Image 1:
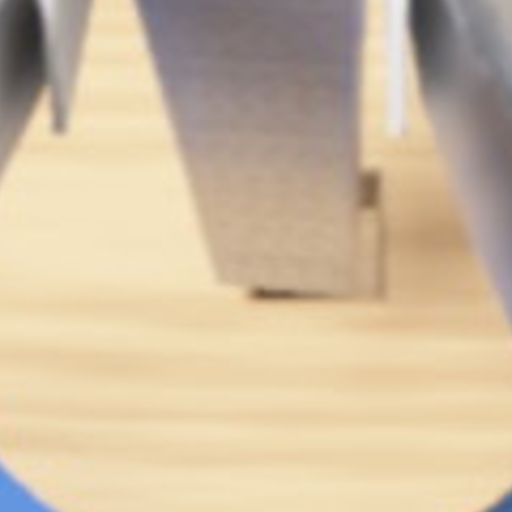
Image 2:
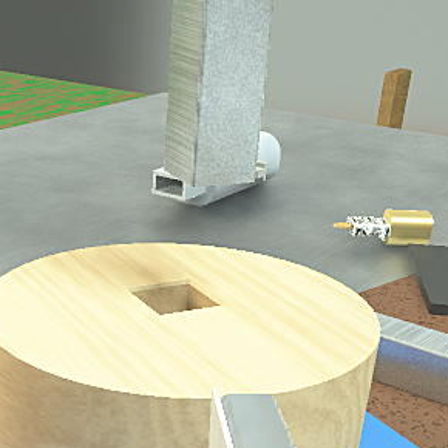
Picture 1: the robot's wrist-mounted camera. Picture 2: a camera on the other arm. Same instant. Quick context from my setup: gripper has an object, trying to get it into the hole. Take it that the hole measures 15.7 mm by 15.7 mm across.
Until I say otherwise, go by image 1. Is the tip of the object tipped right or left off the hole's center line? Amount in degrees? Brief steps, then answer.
Tip at [287, 221]
50 mm back along its center line: [274, 92]
If it were straight, that would be at [274, 92]
The difference has a component of 0.0 px right
At about 11.9 px/mm, that's 0.0 / 11.9 = 0.0 mm
Its back end leans asin(0.0 / 50) = 0° that way
Final answer: 0°

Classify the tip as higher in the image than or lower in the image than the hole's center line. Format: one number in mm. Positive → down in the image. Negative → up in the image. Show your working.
Tip at [287, 221], hole at [315, 235]
Gap along the axis ≈ 27.6 mm
Pushed straight in, it lands at [293, 271]
Its miss has a component of 36.7 px down in the image
Scale that way ≈ 8.13 px/mm
Offset = 36.7 / 8.13 = 4.5 mm
Final answer: 4.5

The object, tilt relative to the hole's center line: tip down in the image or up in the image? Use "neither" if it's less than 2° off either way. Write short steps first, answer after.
Tip at [287, 221]
50 mm back along its center line: [274, 92]
If it were straight, that would be at [274, 92]
The difference has a component of 0.0 px up in the image
At about 11.41 px/mm, that's 0.0 / 11.41 = 0.0 mm
Its back end leans asin(0.0 / 50) = 0° that way
Final answer: neither

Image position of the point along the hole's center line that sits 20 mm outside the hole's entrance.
[313, 197]

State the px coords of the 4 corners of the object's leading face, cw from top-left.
[223, 149], [362, 158], [353, 295], [212, 285]

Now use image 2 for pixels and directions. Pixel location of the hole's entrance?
[175, 296]

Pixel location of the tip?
[208, 175]

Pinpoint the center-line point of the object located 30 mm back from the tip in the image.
[221, 20]

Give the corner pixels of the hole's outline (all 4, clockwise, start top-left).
[129, 289], [188, 280], [222, 303], [161, 313]

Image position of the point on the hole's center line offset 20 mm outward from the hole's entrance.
[181, 209]

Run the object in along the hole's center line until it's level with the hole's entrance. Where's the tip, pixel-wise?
[198, 297]
